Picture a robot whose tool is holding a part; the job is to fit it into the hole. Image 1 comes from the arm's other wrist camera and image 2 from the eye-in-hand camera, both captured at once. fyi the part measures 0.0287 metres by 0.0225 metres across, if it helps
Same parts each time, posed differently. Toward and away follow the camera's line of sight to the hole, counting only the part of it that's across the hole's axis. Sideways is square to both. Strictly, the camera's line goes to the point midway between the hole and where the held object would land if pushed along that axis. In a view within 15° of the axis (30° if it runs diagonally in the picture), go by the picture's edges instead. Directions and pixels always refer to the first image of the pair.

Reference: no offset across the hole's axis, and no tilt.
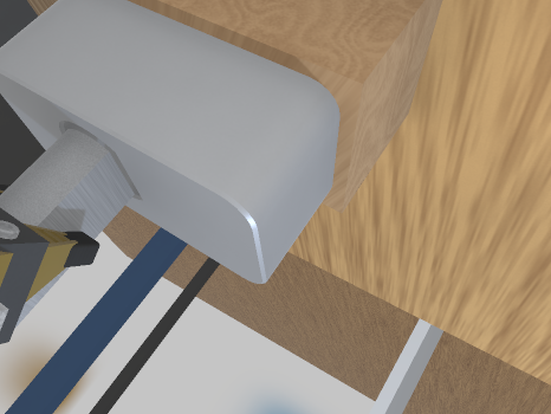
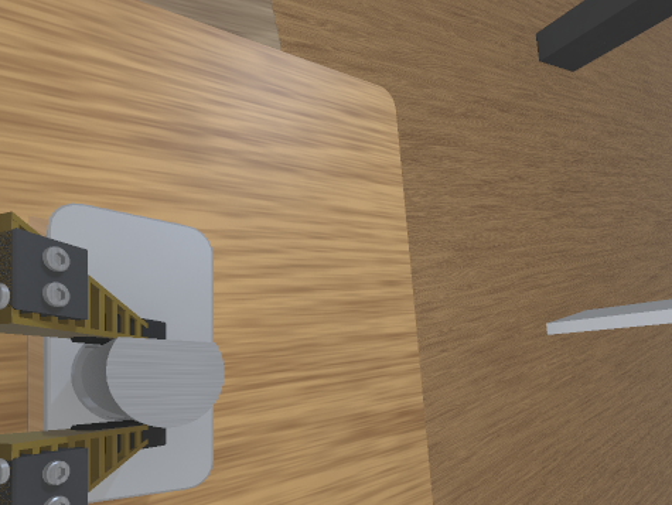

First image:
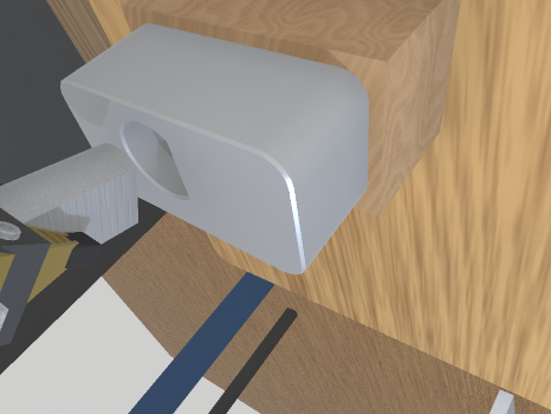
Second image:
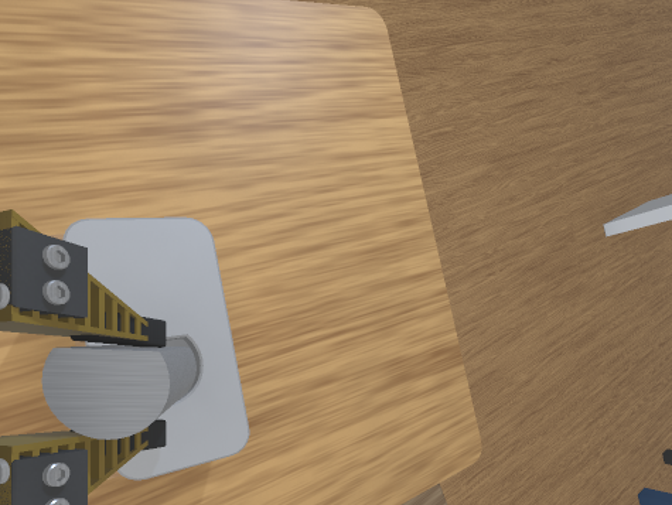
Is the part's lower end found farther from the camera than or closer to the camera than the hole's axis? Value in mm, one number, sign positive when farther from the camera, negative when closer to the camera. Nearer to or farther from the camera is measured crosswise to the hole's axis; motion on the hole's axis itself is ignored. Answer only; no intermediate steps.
-1
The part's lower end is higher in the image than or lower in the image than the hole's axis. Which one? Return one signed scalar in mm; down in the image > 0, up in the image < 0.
-2
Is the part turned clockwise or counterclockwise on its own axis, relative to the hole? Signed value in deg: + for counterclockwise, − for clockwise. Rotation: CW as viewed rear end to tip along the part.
-11.2
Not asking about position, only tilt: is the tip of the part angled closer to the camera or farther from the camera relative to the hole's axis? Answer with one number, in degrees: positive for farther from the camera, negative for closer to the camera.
10.3
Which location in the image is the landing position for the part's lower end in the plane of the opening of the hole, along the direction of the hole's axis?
(153, 156)
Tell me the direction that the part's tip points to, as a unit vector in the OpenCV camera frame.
[0.62, -0.46, 0.63]

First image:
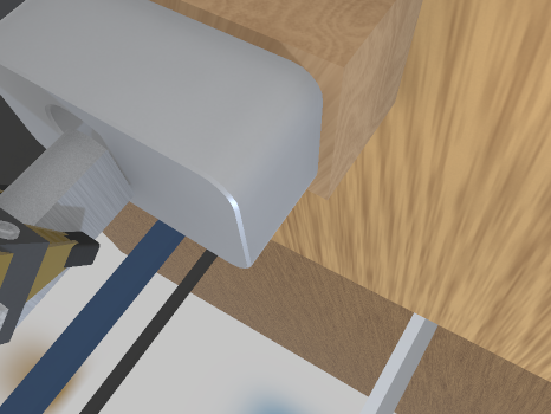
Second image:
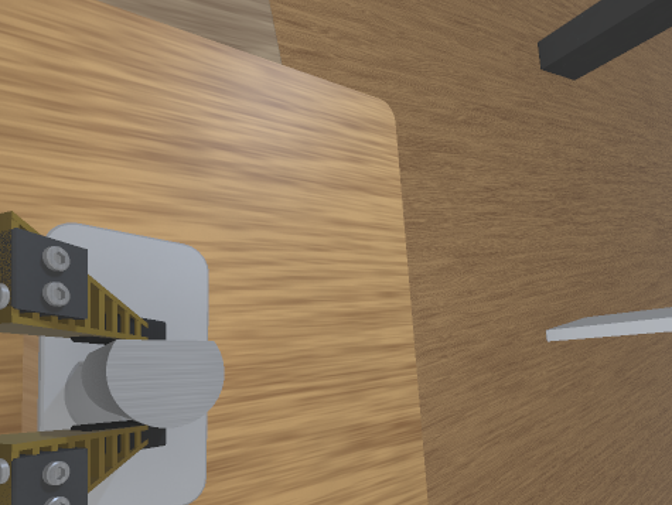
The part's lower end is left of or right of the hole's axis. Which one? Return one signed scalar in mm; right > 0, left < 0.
6
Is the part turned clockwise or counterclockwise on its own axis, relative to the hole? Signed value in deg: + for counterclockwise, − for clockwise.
3.3
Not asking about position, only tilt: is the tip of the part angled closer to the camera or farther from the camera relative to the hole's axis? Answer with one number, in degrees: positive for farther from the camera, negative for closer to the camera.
0.0
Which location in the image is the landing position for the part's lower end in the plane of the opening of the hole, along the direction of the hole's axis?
(107, 159)
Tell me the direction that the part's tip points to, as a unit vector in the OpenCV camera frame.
[0.56, -0.75, 0.35]

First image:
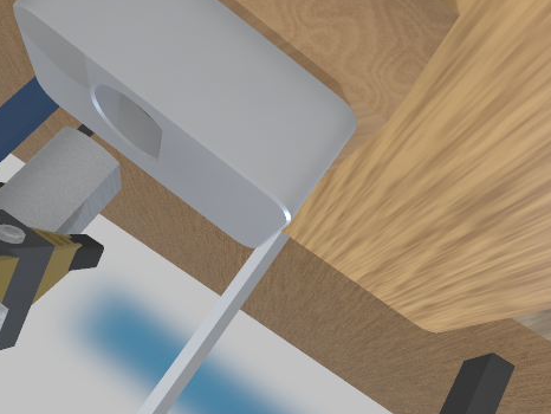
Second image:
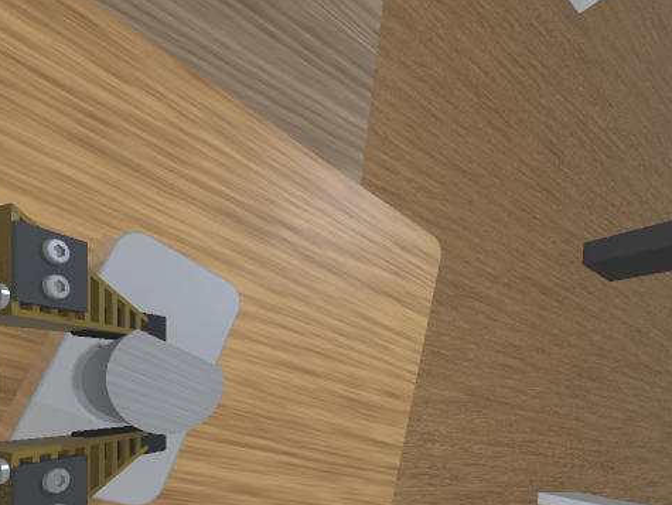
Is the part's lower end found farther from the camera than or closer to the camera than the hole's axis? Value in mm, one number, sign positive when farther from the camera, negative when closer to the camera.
-1
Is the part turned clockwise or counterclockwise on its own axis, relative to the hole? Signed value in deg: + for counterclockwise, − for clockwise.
0.0
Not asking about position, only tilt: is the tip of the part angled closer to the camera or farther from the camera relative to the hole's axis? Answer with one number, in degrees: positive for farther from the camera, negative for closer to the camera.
-0.2
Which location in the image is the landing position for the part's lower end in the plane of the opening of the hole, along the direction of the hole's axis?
(133, 126)
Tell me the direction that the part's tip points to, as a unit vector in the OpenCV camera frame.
[0.56, -0.75, 0.35]

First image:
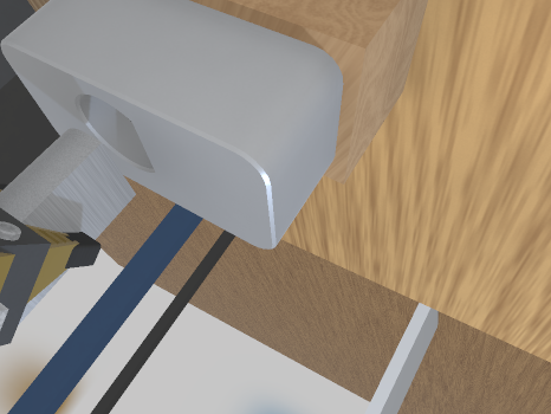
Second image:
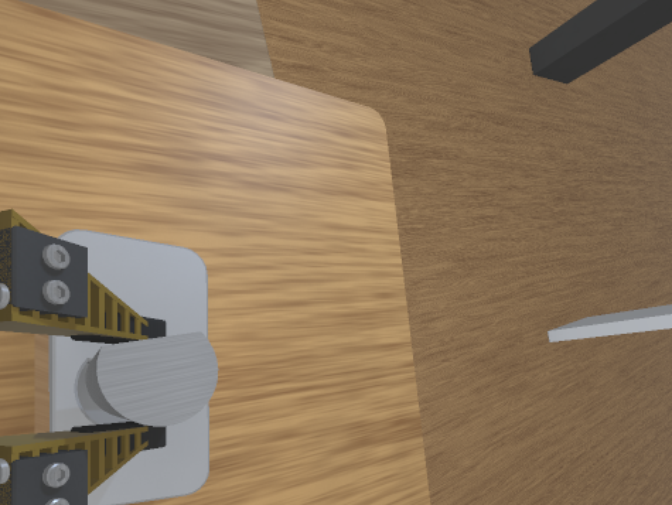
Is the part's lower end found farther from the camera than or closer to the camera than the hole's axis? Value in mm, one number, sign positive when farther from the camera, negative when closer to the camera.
-2
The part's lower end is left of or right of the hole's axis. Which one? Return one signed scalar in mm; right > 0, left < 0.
2
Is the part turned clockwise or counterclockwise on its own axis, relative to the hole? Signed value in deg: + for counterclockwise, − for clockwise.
12.2
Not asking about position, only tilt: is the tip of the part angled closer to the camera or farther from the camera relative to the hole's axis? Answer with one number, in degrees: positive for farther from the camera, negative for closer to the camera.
1.8
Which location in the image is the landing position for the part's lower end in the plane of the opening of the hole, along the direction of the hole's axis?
(125, 138)
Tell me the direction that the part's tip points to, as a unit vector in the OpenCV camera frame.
[0.54, -0.74, 0.41]

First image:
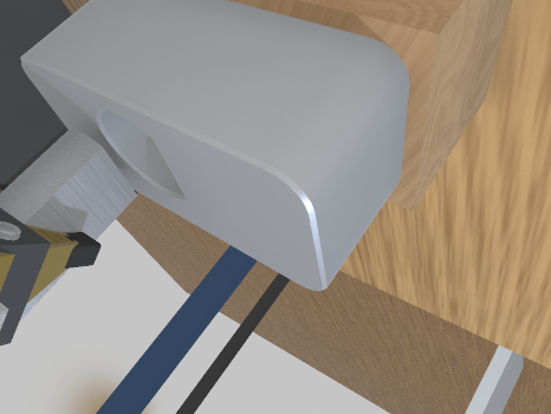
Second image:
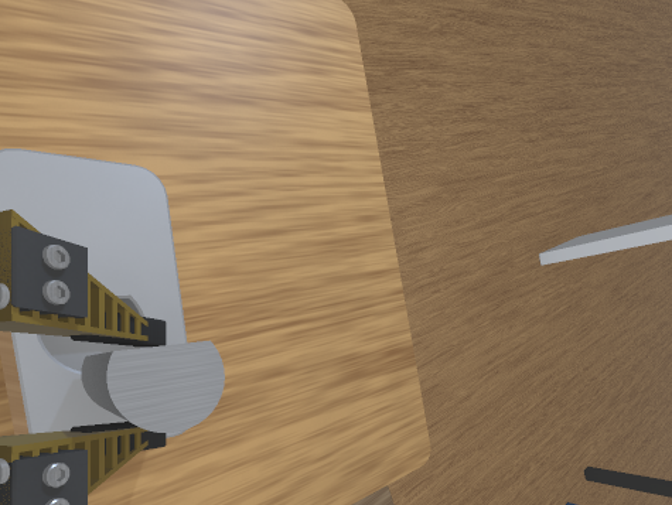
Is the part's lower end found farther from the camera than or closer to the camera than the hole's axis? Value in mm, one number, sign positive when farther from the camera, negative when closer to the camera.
18
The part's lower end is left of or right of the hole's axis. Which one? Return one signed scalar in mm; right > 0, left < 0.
-7
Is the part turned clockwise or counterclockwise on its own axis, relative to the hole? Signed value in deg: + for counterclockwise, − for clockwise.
1.6
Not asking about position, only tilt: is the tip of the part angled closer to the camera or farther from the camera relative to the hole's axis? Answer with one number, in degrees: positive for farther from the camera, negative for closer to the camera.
0.0
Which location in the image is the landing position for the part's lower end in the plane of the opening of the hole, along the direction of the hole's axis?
(115, 153)
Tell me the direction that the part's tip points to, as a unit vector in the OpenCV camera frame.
[0.58, -0.74, 0.34]
